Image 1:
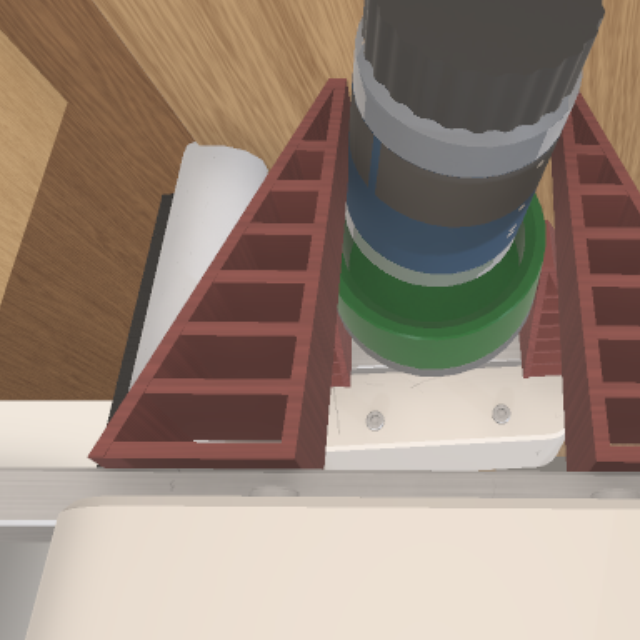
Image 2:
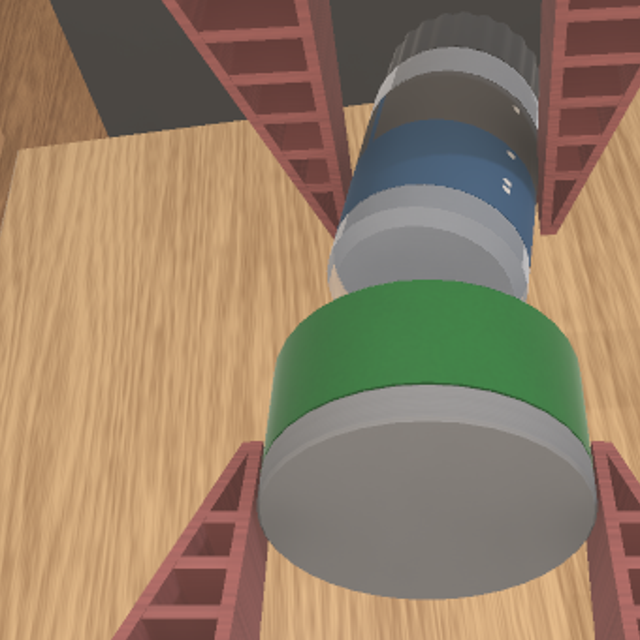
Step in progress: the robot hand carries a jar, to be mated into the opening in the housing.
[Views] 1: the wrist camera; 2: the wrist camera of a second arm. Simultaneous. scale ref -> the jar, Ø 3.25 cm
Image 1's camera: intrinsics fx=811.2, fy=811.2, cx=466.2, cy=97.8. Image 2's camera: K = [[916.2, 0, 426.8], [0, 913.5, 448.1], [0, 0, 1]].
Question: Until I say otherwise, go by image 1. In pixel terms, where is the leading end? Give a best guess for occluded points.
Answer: (431, 209)

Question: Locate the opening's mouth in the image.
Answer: (433, 228)

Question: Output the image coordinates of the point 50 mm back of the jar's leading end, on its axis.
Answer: (474, 35)

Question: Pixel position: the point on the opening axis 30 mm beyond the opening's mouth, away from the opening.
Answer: (432, 151)

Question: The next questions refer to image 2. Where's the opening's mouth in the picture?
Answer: (427, 390)

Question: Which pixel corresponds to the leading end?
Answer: (424, 297)

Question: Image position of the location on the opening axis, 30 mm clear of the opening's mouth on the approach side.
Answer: (427, 257)

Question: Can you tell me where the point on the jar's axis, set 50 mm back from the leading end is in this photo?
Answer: (458, 118)

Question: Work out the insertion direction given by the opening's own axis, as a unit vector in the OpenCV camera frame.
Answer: [0.00, 0.80, -0.59]

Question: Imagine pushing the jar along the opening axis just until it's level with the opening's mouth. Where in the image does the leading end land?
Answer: (424, 372)

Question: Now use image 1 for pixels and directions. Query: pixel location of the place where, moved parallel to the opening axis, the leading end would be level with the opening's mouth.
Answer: (432, 246)

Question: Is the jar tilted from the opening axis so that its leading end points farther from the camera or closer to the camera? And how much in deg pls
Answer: Closer, 0.8°

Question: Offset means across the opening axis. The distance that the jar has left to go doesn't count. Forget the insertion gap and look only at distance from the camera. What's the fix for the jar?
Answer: Move it away from the camera.

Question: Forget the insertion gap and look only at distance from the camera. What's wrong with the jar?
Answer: Too close to the camera.

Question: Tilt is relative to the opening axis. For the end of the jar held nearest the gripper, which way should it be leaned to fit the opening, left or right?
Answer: left

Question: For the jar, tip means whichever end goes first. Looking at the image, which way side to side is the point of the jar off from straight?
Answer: Left

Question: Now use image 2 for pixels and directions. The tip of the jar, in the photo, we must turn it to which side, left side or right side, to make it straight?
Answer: right

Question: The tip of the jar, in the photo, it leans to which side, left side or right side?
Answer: left
